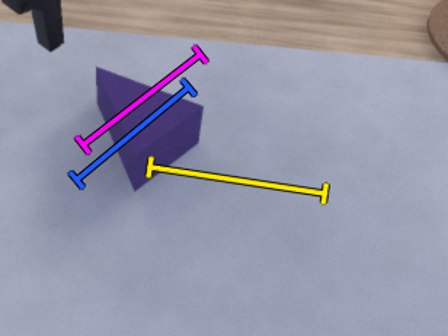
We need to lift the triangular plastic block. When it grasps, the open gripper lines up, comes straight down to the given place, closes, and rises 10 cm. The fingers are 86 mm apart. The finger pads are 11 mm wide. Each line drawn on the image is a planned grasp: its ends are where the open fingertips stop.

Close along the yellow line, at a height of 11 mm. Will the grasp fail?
Yes
